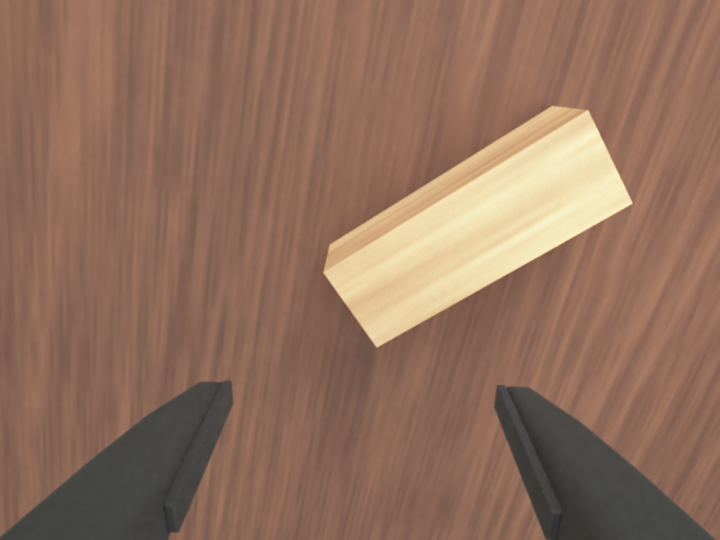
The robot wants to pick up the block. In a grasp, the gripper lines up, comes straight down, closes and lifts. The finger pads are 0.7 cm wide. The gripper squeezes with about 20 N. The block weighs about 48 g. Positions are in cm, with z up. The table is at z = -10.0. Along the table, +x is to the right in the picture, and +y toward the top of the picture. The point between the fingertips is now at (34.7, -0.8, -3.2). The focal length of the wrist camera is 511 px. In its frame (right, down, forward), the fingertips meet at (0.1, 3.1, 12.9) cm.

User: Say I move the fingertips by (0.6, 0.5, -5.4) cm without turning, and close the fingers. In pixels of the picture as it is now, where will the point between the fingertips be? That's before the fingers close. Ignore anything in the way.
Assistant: (383, 294)

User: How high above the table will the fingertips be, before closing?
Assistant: 1.4 cm

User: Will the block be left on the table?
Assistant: Yes
